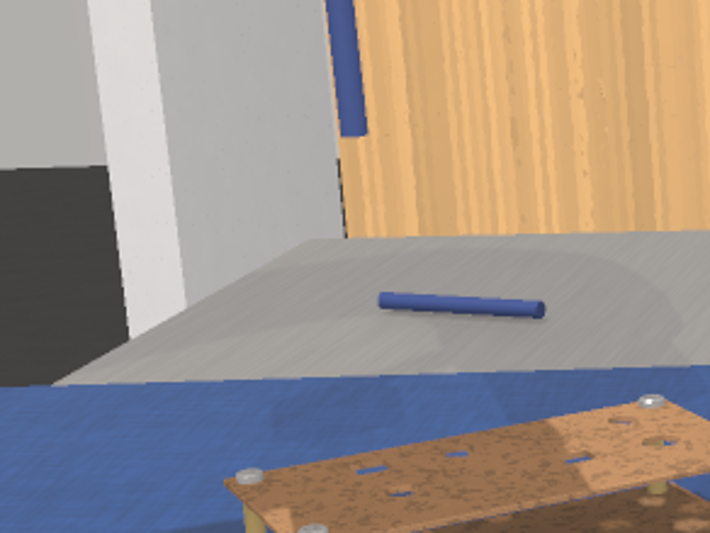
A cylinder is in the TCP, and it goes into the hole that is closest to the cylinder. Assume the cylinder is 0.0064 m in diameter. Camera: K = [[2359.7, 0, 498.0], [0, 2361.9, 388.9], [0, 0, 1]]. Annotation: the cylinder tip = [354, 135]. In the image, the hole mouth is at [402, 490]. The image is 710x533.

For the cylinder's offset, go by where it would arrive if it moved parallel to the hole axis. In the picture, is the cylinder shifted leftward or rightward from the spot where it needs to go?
It's shifted leftward.
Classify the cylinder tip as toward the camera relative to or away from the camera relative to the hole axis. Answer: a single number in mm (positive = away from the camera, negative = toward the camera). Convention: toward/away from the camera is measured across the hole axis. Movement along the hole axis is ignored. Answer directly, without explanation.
-1.9
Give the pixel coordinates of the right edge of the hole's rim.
[418, 489]
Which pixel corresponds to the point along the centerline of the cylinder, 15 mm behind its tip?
[347, 69]
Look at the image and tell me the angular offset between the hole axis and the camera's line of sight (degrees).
73
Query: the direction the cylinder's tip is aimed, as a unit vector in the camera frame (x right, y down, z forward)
[0.09, 0.96, 0.27]
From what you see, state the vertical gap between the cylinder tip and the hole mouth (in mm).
86.0
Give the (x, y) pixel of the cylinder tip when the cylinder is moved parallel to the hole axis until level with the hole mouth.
[389, 494]
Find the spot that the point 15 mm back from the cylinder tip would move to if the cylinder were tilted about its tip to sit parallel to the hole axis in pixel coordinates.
[348, 69]
